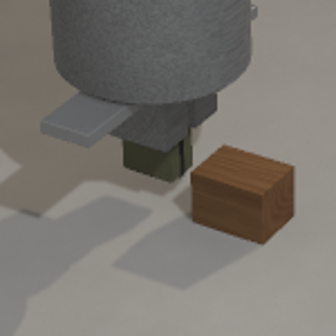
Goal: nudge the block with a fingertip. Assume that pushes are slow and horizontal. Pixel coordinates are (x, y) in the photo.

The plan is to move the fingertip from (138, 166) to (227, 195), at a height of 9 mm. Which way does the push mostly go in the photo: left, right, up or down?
right

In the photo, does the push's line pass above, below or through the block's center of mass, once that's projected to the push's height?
Through it

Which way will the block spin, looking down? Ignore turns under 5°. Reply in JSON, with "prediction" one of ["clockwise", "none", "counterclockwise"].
{"prediction": "none"}
